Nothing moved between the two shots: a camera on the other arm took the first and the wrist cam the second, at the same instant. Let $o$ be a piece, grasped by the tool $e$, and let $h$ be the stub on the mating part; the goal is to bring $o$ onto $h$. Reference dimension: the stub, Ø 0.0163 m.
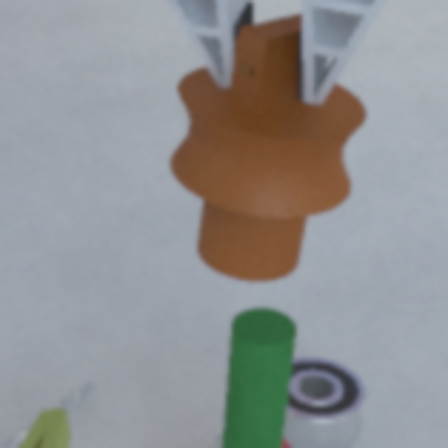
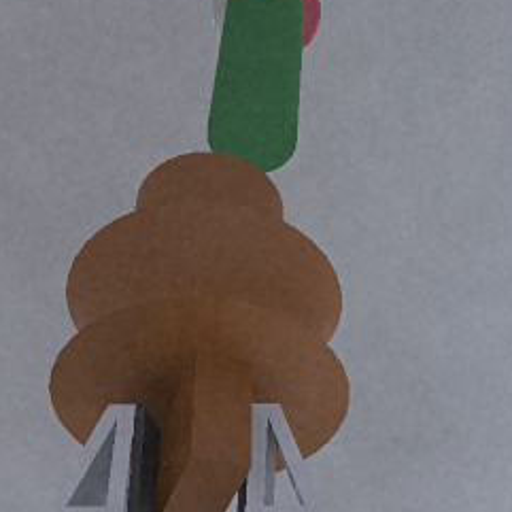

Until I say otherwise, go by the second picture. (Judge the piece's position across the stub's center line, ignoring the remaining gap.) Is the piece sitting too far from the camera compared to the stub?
Yes

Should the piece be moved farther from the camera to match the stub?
No
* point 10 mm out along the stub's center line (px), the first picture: (267, 292)
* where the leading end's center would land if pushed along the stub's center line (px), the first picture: (242, 321)

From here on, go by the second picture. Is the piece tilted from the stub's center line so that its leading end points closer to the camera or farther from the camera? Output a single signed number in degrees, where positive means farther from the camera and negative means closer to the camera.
+1

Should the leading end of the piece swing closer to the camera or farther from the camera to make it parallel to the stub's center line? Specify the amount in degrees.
1 degree closer
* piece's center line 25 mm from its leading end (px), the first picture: (262, 161)
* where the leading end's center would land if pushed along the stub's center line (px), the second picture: (220, 138)
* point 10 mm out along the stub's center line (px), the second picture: (248, 173)
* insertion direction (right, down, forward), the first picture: [-0.03, 0.79, 0.62]
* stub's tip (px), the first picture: (264, 326)

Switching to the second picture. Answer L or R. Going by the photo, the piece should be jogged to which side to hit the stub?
R

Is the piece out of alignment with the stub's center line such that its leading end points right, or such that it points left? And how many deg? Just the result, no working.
4 degrees left
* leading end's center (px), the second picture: (210, 211)
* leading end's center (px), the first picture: (247, 253)
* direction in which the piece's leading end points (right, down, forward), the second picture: [-0.05, -0.78, 0.62]
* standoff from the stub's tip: 20 mm
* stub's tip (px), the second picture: (251, 137)

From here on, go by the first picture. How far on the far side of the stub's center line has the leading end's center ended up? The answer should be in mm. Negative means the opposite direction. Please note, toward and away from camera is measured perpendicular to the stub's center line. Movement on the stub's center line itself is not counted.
+1

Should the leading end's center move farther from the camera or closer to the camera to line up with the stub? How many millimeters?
1 mm closer
